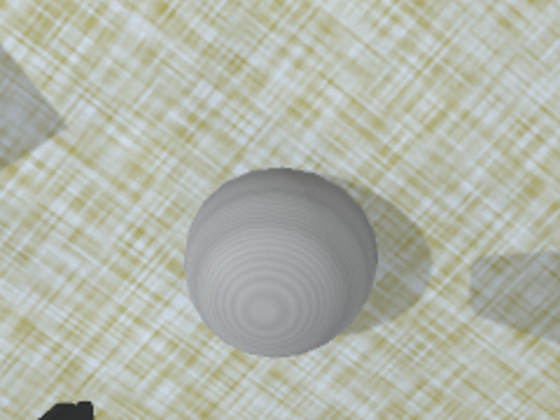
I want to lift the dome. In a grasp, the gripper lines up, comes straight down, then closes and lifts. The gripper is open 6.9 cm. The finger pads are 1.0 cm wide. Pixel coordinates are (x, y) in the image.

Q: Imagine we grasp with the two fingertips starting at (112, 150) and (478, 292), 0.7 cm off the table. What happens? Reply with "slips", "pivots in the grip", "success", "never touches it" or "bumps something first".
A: slips
